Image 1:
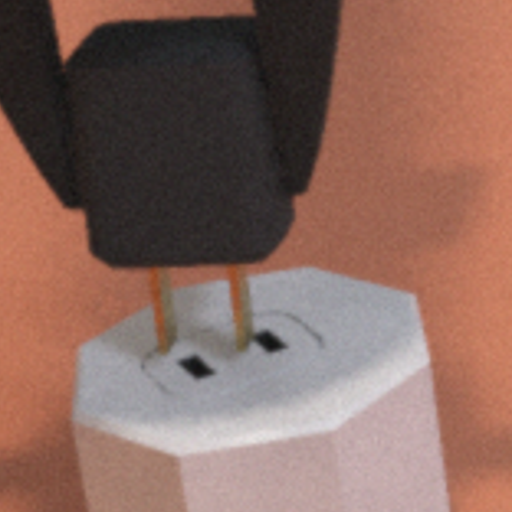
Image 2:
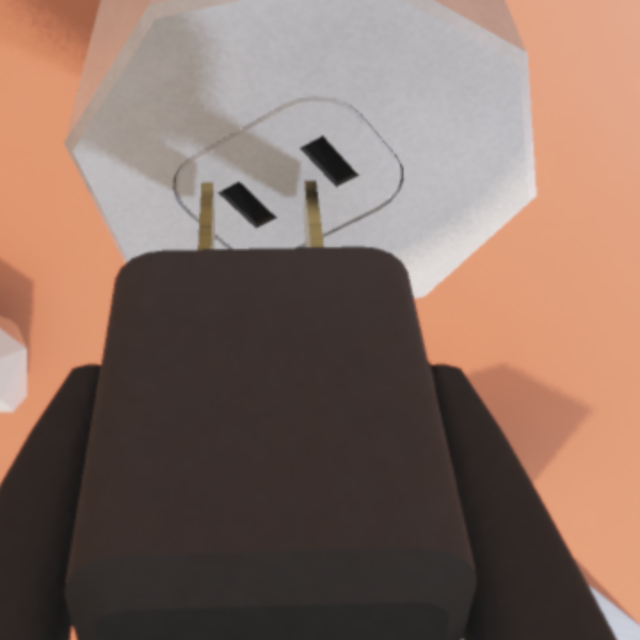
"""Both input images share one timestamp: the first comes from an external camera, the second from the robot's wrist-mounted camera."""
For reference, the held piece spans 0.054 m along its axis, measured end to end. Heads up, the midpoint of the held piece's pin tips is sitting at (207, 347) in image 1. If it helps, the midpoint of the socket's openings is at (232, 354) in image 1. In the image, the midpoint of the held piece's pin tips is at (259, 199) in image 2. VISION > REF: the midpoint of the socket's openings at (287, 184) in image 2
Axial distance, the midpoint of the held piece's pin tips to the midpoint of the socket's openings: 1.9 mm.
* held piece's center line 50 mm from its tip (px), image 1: (171, 52)
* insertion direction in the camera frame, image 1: [0.09, 0.94, 0.34]
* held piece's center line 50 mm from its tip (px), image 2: (271, 607)
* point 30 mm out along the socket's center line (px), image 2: (296, 390)
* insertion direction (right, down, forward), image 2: [-0.01, -0.64, 0.77]
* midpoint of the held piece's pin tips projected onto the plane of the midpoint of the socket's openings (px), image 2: (259, 188)
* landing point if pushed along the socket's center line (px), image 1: (209, 357)

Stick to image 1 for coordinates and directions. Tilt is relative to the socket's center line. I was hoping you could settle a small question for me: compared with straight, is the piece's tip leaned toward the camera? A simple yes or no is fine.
Yes

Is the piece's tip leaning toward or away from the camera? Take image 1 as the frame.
It's leaning toward the camera.

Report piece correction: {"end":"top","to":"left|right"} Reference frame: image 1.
{"end":"top","to":"left"}

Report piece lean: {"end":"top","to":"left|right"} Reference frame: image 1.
{"end":"top","to":"right"}

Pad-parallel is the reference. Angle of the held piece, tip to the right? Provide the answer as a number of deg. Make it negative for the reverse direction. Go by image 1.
-2

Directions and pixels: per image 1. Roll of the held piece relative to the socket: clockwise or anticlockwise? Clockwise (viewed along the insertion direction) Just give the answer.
clockwise

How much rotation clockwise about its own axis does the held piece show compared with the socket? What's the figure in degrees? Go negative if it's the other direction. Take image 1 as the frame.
36

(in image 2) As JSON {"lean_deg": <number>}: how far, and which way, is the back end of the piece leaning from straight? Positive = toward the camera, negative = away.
{"lean_deg": 5}

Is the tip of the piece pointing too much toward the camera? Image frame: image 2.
No
